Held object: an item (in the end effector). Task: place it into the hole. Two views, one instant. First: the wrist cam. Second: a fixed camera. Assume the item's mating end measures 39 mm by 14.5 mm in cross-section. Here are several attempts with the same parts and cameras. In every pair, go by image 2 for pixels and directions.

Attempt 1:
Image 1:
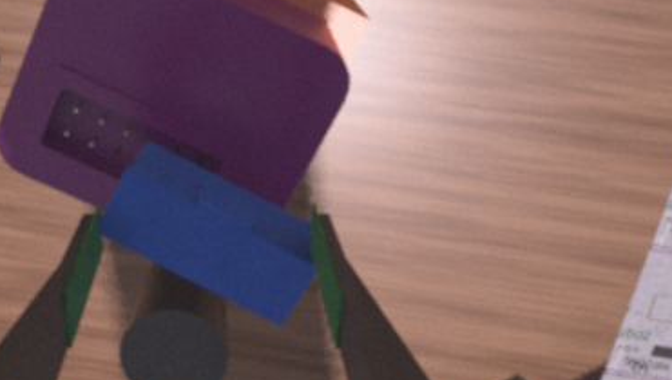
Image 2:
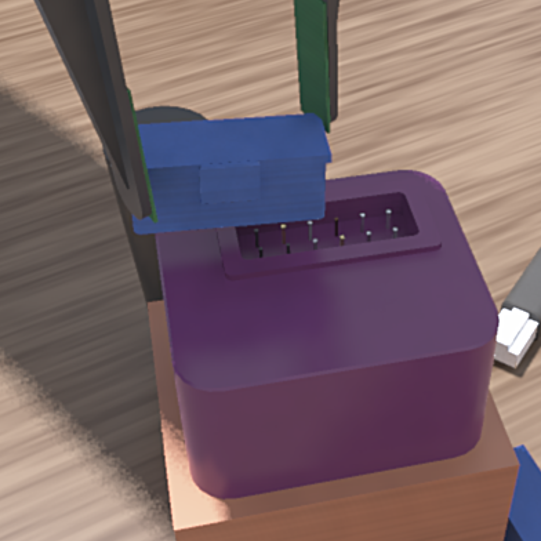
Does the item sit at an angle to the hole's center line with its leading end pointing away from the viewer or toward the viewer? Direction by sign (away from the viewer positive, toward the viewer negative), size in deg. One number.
-3
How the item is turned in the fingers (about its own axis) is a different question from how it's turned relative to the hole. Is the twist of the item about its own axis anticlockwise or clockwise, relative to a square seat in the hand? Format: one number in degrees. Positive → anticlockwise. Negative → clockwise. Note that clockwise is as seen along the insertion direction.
-27
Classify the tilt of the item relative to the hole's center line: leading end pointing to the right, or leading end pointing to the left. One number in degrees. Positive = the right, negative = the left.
-2
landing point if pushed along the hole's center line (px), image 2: (230, 238)

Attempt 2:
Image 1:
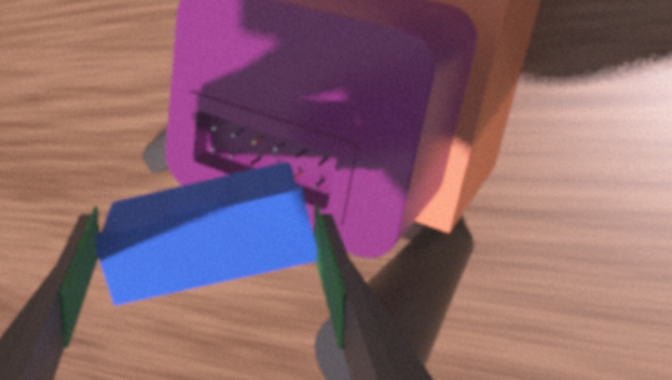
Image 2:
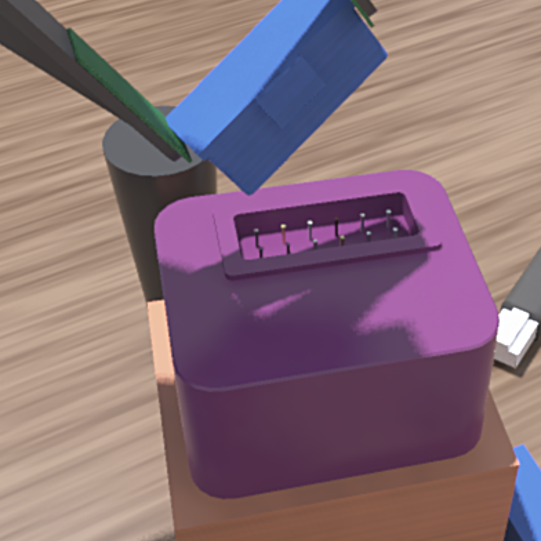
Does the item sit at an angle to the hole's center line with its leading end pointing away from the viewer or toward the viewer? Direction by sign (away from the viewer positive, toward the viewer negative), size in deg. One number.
12
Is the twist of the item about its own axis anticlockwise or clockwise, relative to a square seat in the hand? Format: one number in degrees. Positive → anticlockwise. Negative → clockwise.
14
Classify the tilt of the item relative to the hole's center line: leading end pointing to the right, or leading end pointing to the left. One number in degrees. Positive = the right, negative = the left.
30
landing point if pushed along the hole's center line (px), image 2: (304, 227)

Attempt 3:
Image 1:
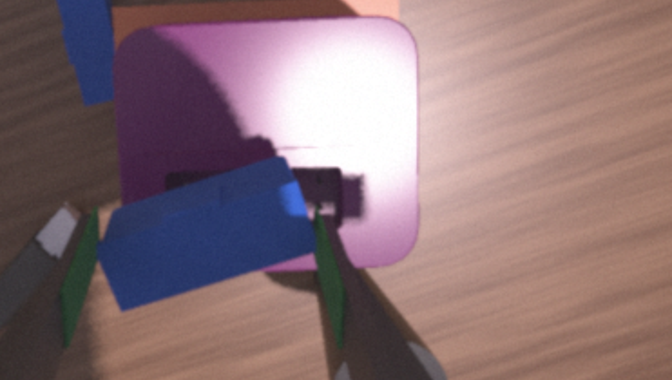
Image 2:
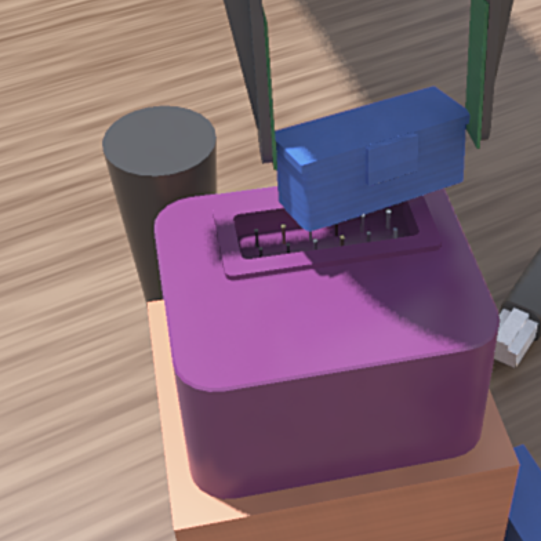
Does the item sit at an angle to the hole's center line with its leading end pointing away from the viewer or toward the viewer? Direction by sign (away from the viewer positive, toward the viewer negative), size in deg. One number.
-8
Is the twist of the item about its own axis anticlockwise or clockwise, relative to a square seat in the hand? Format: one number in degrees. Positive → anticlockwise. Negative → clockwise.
19
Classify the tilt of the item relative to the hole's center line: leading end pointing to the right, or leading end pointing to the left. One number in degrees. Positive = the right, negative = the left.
2
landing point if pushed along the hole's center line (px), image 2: (371, 218)
